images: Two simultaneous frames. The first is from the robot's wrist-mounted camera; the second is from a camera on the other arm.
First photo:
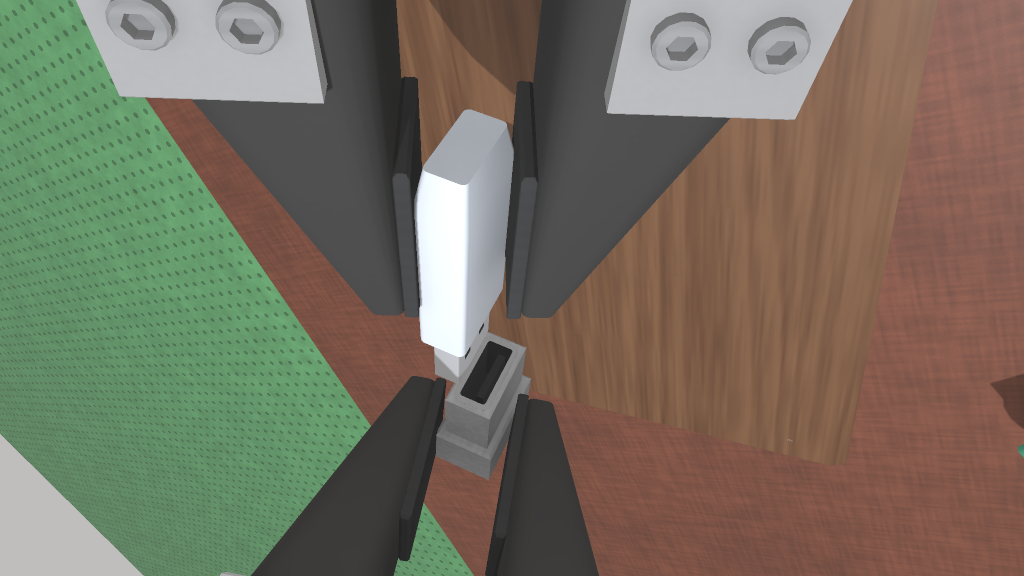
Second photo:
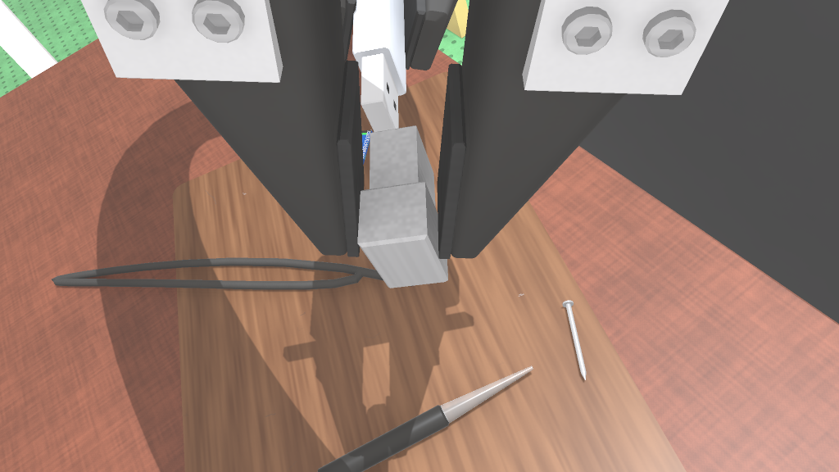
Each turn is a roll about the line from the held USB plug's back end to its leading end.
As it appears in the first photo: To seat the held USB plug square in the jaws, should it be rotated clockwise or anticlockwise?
Anticlockwise

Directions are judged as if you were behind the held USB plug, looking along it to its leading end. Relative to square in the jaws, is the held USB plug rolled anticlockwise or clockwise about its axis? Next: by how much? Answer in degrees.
25.2° clockwise

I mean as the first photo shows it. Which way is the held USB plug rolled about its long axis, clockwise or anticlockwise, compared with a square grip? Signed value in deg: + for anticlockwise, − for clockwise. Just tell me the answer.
-25.2
